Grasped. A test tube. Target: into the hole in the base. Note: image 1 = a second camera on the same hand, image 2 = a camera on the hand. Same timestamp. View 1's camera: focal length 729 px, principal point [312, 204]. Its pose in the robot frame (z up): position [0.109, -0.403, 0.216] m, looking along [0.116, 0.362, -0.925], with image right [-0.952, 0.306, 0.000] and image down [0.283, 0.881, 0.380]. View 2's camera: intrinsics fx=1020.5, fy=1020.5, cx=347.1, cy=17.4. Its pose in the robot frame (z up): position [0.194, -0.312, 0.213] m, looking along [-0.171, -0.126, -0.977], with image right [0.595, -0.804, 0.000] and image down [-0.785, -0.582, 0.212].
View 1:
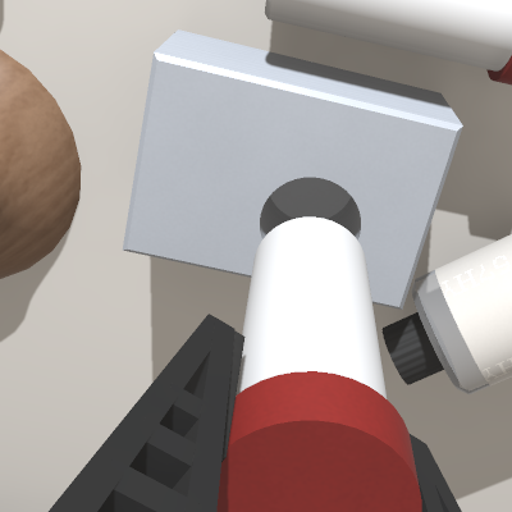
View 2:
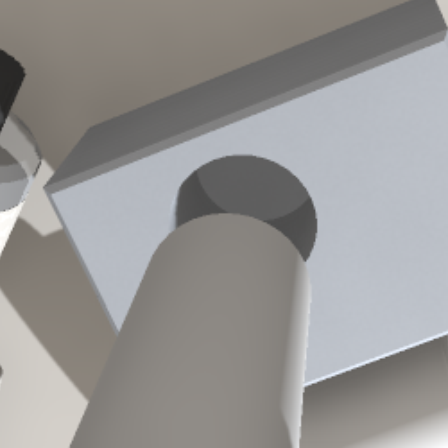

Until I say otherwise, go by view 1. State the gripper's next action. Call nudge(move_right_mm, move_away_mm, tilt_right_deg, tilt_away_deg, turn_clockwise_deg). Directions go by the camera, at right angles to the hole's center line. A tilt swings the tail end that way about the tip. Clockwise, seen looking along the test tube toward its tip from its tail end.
nudge(0.1, 0.1, 0, 0, 0)
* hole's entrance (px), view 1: [310, 224]
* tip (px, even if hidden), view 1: [309, 266]
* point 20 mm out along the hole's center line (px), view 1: [310, 264]
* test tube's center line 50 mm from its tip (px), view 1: [309, 429]
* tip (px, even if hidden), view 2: [228, 287]
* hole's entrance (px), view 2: [243, 225]
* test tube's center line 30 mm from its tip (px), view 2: [196, 416]
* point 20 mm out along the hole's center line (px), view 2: [228, 283]
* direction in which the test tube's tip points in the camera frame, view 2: [0.00, -0.21, 0.98]
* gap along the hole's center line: 21.1 mm
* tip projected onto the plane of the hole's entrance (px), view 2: [243, 225]
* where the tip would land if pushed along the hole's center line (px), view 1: [310, 224]
